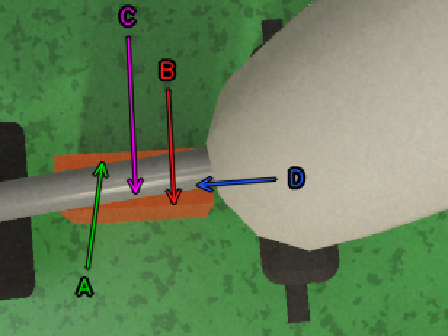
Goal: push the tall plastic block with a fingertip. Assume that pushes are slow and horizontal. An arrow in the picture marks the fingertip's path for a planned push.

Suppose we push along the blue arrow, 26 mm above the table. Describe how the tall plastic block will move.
It slides along with almost no turn.
